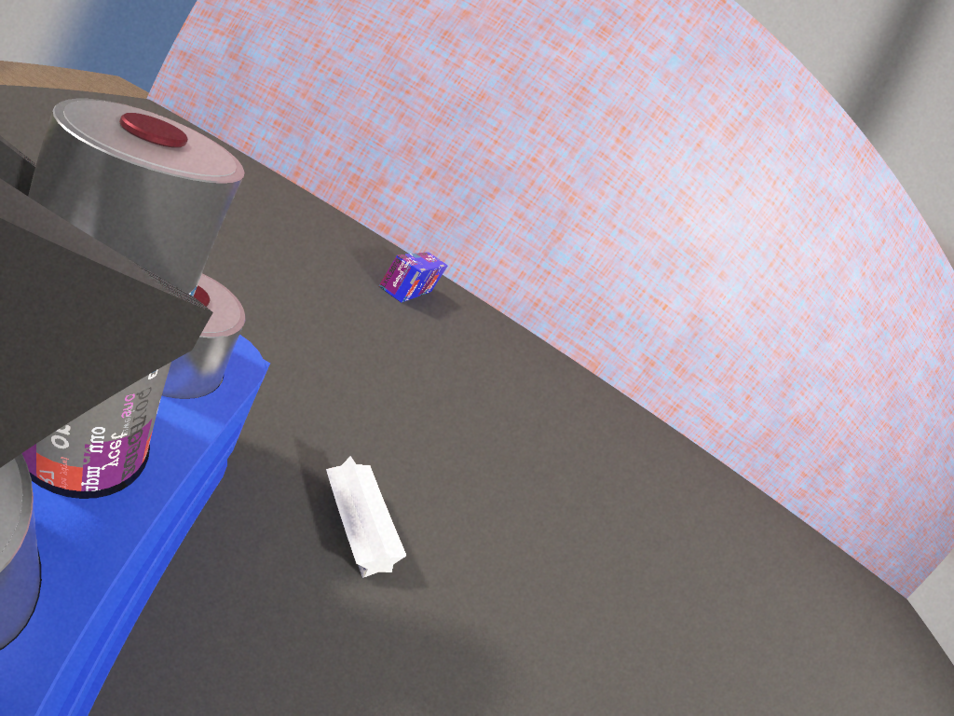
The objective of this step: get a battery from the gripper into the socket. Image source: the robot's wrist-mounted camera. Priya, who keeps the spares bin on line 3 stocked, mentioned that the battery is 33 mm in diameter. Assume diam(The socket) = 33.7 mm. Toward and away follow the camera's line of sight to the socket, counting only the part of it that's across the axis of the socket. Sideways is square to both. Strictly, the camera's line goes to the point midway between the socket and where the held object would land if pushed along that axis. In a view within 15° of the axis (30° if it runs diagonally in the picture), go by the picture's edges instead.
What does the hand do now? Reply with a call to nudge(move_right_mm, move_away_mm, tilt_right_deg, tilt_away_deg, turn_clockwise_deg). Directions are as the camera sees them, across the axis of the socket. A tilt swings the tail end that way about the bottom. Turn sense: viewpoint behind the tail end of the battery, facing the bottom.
nudge(0.2, -0.1, 0, 0, 0)
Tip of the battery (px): (77, 427)
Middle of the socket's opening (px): (77, 433)
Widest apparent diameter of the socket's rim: 148 px
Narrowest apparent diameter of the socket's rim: 116 px
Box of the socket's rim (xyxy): [4, 379, 149, 498]
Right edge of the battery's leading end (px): (148, 439)
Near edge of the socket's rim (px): (73, 497)
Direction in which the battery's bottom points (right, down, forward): [-0.55, 0.77, 0.32]
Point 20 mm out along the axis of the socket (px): (88, 357)
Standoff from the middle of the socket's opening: 1.4 mm
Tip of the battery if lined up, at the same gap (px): (78, 428)
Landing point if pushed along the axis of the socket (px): (76, 432)
